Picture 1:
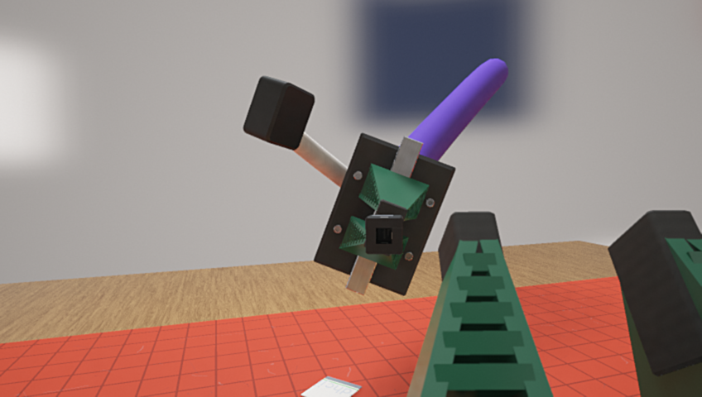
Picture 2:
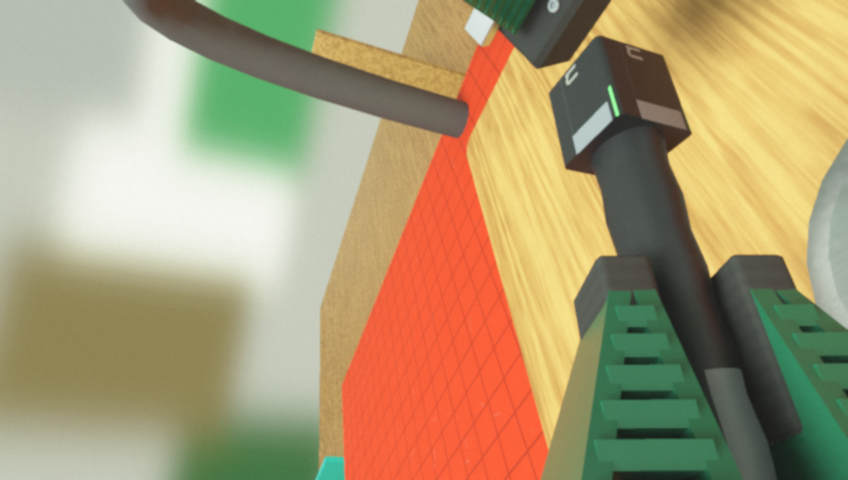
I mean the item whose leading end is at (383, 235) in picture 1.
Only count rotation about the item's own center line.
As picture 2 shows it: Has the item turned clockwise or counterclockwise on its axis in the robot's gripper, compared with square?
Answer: clockwise
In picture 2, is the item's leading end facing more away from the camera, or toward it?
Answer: away
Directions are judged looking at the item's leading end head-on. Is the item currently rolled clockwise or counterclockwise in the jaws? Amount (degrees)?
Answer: 21 deg counterclockwise
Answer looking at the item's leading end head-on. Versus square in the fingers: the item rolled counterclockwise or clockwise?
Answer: counterclockwise
